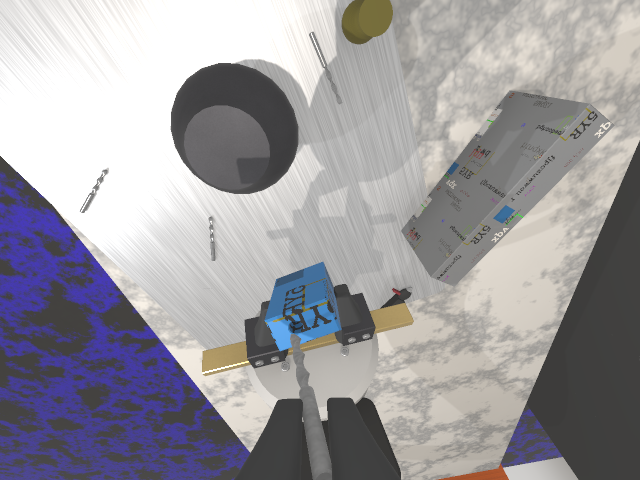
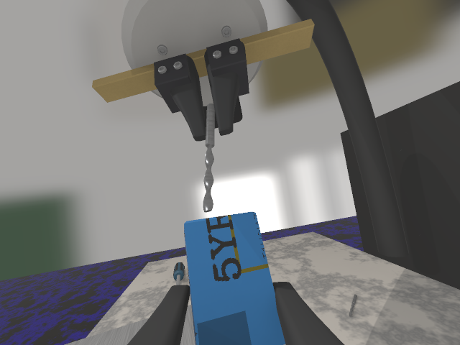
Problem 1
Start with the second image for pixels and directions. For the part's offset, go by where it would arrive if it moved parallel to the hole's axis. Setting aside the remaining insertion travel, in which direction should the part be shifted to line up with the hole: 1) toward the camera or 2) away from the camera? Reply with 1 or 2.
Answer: 2

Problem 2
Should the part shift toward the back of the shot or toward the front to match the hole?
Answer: Toward the back

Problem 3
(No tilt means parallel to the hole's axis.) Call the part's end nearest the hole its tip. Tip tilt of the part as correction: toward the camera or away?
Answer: As correction, the tip should be tilted 4.2° away from the camera.

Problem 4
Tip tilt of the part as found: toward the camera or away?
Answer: As found, the tip is tilted 4.2° toward the camera.

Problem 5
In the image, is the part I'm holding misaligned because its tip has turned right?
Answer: No

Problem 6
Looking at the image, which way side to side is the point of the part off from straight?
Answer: Left
